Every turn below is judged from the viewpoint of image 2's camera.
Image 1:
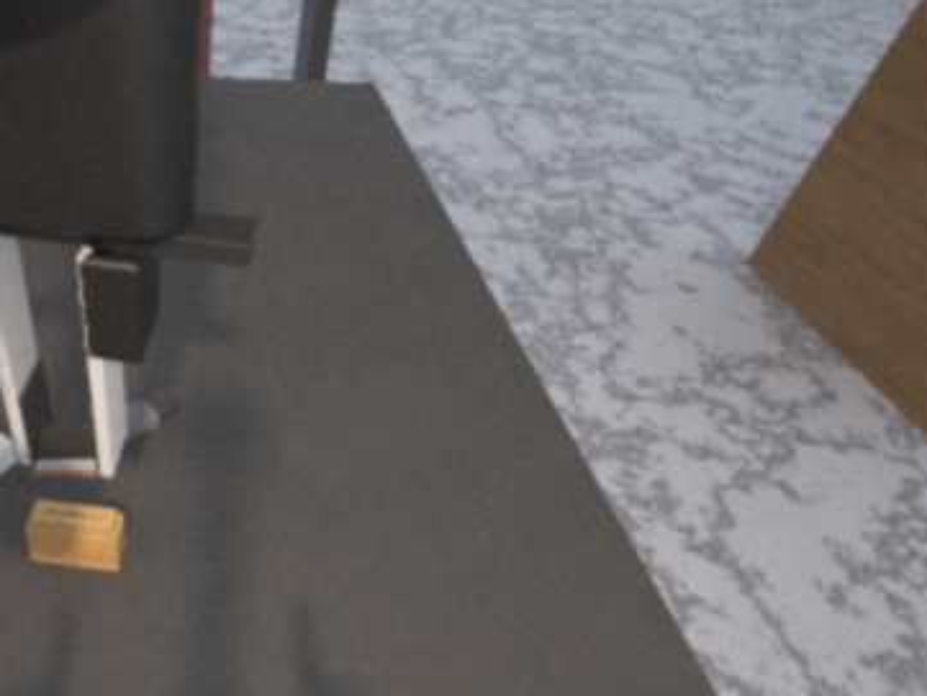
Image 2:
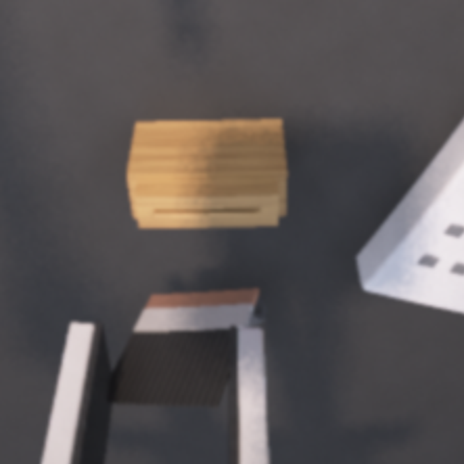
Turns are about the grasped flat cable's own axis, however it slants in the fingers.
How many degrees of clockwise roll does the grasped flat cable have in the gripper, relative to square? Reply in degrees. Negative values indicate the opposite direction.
-20
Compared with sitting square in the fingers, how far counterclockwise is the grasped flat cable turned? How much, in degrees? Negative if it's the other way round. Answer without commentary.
20
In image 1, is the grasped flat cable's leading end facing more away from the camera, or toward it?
Away
